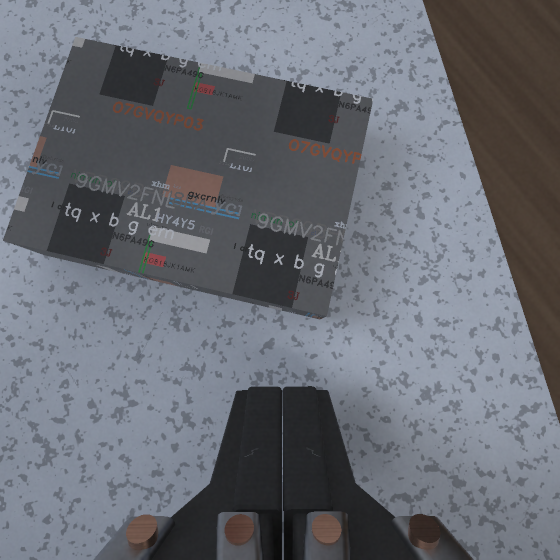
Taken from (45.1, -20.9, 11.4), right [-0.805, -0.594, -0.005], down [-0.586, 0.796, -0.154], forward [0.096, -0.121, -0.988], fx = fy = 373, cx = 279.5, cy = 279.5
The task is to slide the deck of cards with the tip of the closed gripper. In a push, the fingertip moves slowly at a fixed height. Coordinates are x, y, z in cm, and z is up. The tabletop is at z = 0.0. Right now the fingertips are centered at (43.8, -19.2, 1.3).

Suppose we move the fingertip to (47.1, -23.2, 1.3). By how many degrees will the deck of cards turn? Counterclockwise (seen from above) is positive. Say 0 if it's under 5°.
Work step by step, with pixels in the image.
The push goes from (282, 419) to (273, 225).
In the image, it goes mostly up.
The center of mass is at (200, 181). Projected to the push's height, it's at (196, 174).
The push's line passes right of the center of mass.
Pushing up, right of the center of mass, turns it counterclockwise.
Answer: 22
